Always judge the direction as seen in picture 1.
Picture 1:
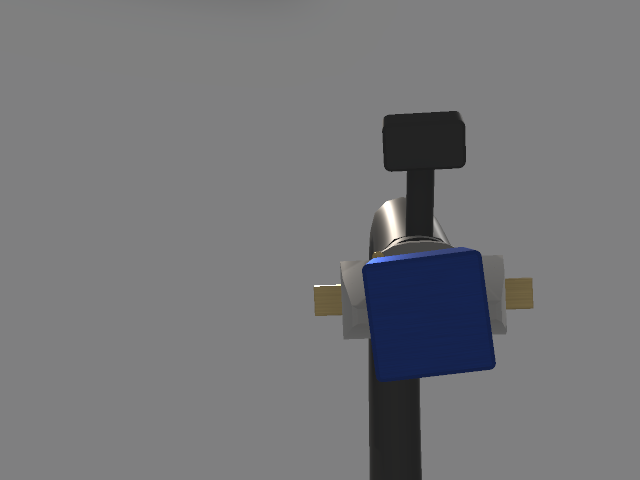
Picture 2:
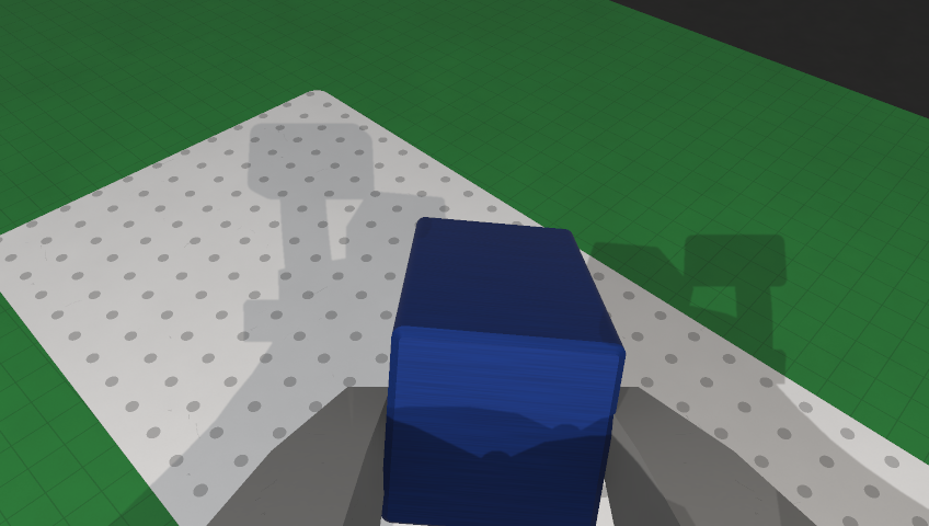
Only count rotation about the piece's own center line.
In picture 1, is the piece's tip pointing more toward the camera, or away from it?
Toward
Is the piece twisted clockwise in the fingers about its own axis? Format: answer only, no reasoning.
No
